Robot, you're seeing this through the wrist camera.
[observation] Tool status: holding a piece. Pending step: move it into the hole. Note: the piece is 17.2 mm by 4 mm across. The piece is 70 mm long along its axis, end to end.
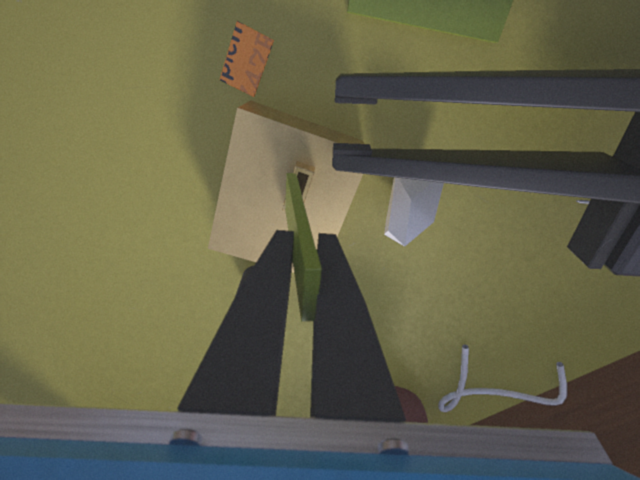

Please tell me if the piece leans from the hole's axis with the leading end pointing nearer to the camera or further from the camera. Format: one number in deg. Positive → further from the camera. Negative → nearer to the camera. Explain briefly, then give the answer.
If it were straight, the piece would be seen about 21° from end-on
It's seen about 22° from end-on
Its rear end leans 22 - 21 = 1° further from the camera, so its leading end points nearer to the camera
=> -1

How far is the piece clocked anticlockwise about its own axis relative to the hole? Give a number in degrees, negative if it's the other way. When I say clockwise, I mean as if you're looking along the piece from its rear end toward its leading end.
14

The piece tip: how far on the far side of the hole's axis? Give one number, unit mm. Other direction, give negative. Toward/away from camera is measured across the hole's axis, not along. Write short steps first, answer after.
Leading end at (290, 192), hole at (297, 192)
Gap along the axis ≈ 2.4 mm
Pushed straight in, it lands at (290, 190)
Its miss has a component of 0.6 px nearer to the camera
Scale that way ≈ 2.14 px/mm
Offset = 0.6 / 2.14 = 0.3 mm
=> -0.3

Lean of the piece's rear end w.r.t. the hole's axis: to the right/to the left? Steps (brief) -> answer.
Leading end at (290, 192)
50 mm back along its center line: (302, 254)
If it were straight, that would be at (278, 249)
The difference has a component of 25.0 px to the right
At about 3.3 px/mm, that's 25.0 / 3.3 = 7.6 mm
Its rear end leans asin(7.6 / 50) = 9° that way, so its leading end points to the left
=> Right
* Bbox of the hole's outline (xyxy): [286, 171, 309, 211]
